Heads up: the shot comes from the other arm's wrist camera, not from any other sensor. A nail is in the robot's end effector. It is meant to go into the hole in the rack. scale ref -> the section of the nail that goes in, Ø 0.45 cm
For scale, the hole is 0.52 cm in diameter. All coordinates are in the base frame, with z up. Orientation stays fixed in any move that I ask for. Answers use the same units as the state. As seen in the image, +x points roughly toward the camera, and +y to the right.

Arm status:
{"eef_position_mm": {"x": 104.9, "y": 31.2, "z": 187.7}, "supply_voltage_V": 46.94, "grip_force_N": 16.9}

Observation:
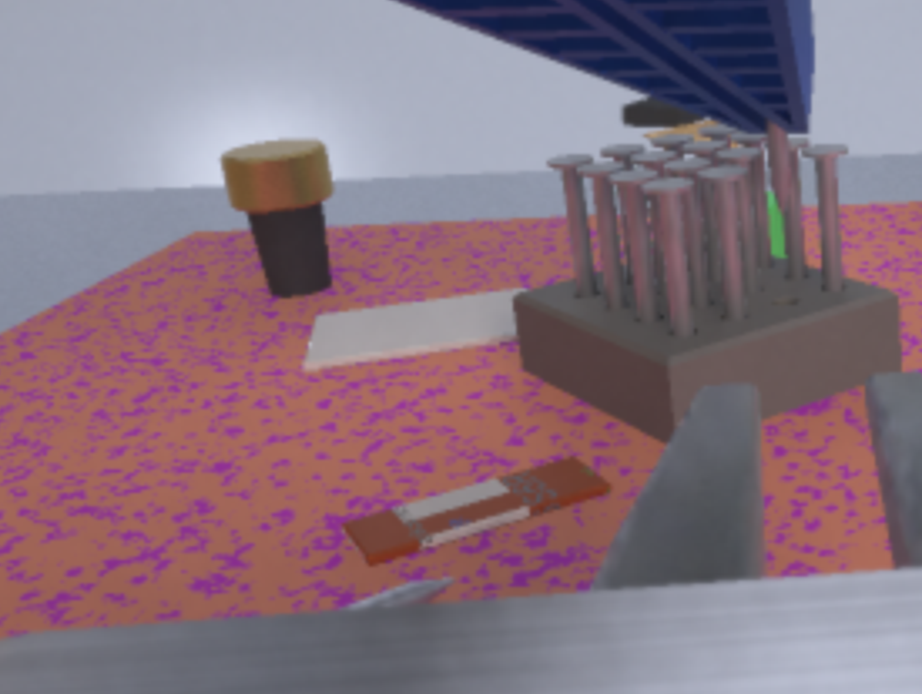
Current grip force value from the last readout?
16.9 N

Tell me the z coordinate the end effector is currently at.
187.7 mm
